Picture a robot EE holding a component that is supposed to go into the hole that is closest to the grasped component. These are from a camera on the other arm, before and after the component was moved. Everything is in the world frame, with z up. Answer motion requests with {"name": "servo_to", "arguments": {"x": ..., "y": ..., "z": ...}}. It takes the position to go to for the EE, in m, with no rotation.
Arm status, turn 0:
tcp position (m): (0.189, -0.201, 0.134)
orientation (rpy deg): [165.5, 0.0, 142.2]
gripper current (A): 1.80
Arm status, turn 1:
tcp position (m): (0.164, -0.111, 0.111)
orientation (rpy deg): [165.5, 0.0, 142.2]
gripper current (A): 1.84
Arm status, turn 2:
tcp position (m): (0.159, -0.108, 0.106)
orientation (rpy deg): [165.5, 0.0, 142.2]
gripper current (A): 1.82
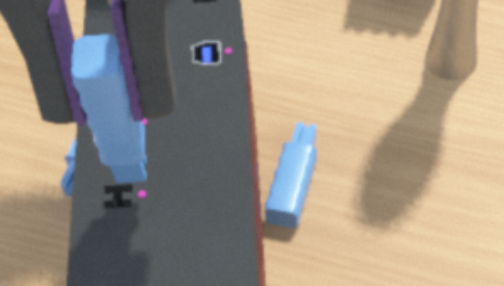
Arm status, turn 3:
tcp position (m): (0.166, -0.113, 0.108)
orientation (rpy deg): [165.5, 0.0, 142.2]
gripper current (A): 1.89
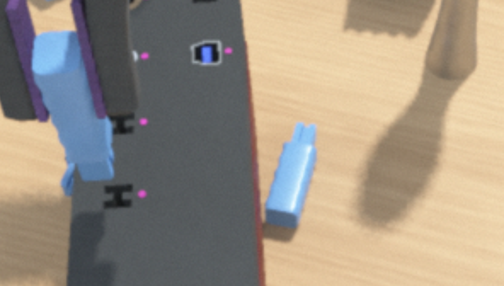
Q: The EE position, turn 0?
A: (0.189, -0.201, 0.134)
